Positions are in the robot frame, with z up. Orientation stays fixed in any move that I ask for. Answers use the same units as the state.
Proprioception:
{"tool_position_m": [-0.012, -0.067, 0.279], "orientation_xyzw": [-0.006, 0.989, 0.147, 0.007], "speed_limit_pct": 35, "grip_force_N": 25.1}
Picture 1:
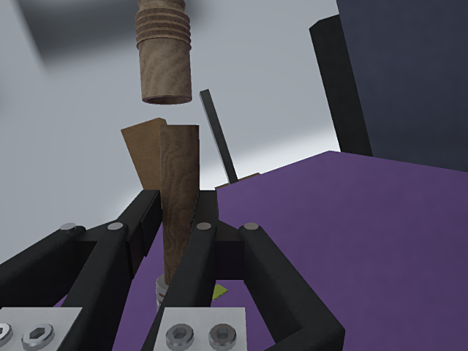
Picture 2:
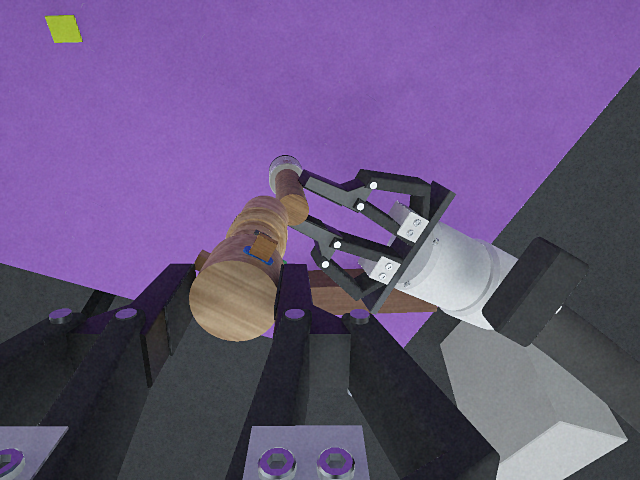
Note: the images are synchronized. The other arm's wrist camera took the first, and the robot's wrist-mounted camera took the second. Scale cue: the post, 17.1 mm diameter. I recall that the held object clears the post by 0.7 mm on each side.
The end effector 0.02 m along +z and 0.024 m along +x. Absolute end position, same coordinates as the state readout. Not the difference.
[0.012, -0.067, 0.299]

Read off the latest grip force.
25.1 N
